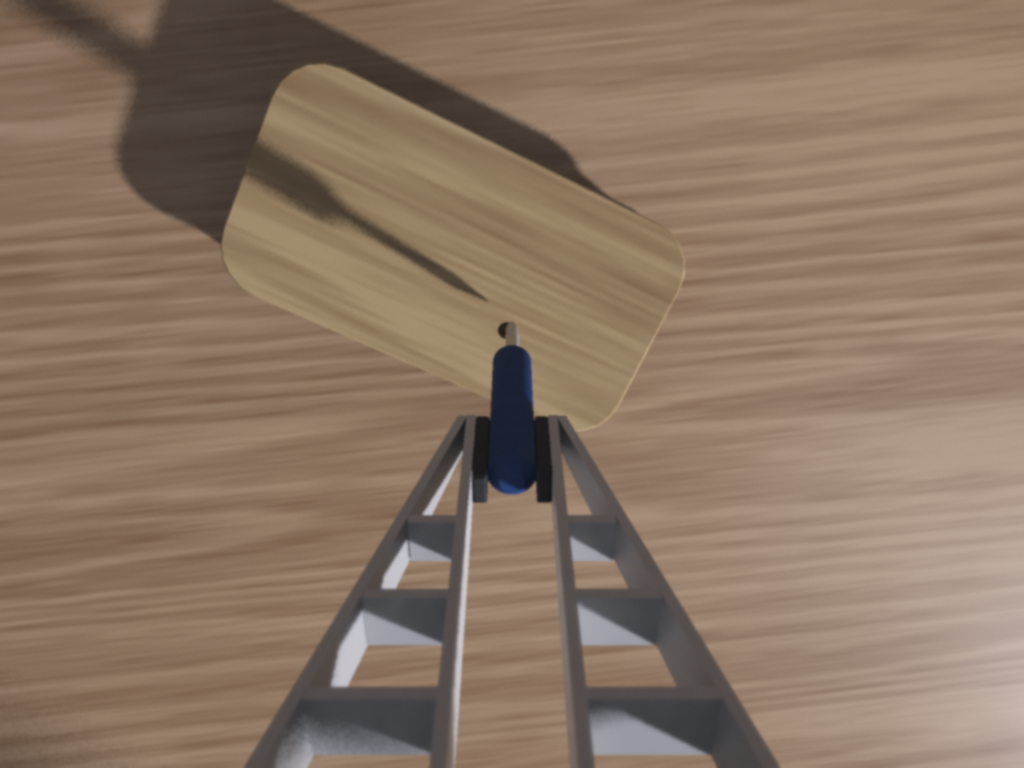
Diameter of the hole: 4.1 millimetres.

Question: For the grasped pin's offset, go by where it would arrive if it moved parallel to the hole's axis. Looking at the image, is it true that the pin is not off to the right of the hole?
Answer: No

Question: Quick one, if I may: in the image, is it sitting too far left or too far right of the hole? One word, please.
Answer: right

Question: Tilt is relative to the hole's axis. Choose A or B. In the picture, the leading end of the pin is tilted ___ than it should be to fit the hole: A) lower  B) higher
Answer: B

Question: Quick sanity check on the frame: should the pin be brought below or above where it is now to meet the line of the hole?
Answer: Below

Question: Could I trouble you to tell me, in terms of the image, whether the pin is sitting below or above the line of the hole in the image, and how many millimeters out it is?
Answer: Above, 2.8 mm

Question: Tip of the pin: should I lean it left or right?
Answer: Left.

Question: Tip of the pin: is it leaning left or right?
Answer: Right.

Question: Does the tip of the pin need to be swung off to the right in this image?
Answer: No.
